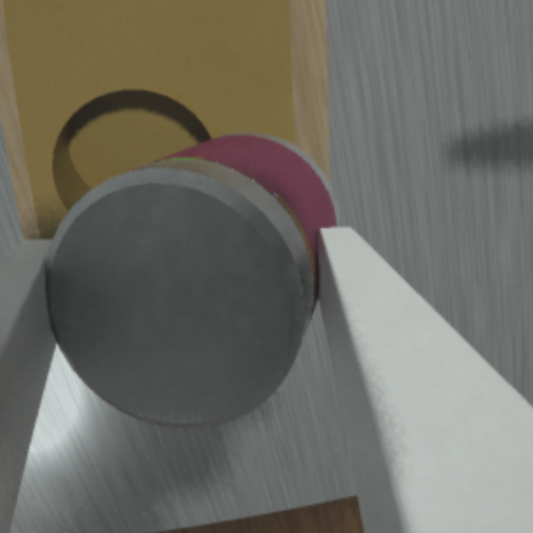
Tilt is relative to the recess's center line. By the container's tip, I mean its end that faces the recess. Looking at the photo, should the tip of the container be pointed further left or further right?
It should be pointed further left.
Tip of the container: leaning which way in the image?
Right
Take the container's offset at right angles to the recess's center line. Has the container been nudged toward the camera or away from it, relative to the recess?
Toward it
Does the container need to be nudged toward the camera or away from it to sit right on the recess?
Away from it
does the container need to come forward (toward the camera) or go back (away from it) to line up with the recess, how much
back, 3.3 mm
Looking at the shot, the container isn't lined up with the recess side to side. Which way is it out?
Right
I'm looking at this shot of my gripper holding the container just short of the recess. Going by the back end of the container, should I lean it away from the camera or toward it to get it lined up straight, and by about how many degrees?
Away from the camera, 13°
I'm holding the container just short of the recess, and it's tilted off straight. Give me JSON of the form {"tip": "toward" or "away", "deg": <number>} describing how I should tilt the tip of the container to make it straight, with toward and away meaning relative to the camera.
{"tip": "toward", "deg": 13}
